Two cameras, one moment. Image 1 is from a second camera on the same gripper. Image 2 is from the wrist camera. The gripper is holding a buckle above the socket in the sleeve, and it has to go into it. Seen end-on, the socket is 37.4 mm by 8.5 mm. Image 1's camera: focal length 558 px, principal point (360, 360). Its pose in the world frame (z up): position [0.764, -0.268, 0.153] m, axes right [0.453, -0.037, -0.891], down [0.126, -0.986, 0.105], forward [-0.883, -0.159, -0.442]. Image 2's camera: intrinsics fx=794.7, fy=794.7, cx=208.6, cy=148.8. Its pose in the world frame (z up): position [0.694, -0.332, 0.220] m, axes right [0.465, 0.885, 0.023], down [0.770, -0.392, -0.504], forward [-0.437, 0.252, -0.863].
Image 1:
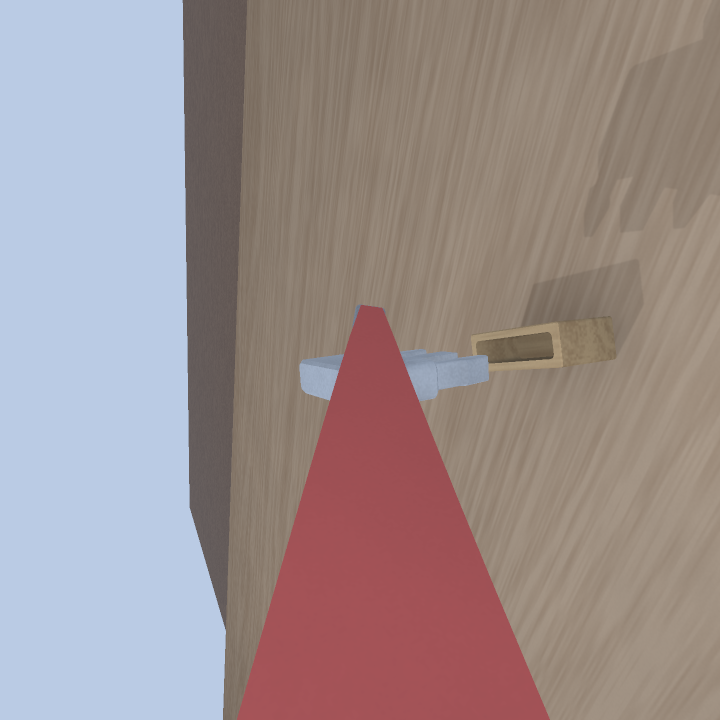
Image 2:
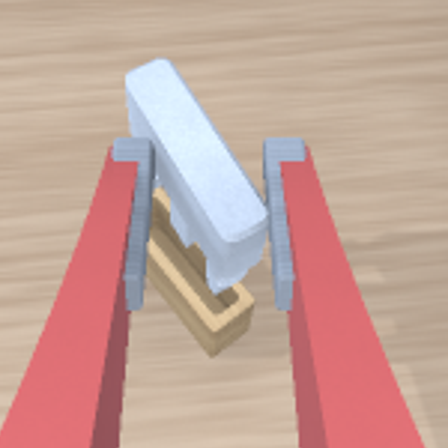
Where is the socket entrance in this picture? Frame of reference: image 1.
(511, 349)
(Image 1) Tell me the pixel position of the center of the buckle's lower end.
(451, 363)
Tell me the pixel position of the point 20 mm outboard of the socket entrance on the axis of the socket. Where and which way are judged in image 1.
(463, 355)
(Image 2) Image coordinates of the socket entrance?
(184, 254)
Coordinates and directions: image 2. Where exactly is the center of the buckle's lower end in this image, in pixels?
(191, 227)
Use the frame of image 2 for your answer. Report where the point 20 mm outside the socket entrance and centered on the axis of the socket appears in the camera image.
(183, 221)
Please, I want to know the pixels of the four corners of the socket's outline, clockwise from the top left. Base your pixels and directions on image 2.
(130, 212), (155, 195), (241, 298), (215, 317)
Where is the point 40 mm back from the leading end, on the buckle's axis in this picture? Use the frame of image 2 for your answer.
(195, 147)
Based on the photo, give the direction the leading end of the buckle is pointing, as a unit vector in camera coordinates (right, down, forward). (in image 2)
[-0.03, 0.46, 0.89]
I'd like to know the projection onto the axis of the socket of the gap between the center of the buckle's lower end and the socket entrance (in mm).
29 mm
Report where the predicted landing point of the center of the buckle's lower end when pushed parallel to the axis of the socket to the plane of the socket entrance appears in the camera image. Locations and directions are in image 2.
(191, 274)
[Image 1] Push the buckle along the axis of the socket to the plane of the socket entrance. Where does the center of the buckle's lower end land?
(523, 354)
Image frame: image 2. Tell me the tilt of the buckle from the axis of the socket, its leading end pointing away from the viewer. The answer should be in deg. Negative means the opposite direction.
+3
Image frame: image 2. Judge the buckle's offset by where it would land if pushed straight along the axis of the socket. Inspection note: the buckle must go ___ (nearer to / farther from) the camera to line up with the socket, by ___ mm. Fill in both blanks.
Farther from, 6 mm
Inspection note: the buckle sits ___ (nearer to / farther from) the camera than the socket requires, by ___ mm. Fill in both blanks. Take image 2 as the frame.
Nearer to, 6 mm
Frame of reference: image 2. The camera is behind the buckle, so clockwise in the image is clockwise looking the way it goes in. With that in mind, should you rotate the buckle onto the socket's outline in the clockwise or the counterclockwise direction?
Rotate it in the counterclockwise direction.
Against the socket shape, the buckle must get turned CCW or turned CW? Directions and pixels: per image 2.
CCW
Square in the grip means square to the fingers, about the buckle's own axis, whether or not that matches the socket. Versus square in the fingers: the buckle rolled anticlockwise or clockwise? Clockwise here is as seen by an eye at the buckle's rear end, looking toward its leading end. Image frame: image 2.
anticlockwise
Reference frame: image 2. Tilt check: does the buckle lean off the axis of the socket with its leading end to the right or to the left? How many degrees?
left, 1°
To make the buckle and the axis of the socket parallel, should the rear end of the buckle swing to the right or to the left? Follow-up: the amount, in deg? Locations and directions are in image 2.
left, 1°
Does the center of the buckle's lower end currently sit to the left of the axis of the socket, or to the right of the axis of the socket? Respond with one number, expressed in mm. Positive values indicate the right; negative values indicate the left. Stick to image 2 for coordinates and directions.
+2
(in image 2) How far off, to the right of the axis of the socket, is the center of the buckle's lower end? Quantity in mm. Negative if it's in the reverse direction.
+2
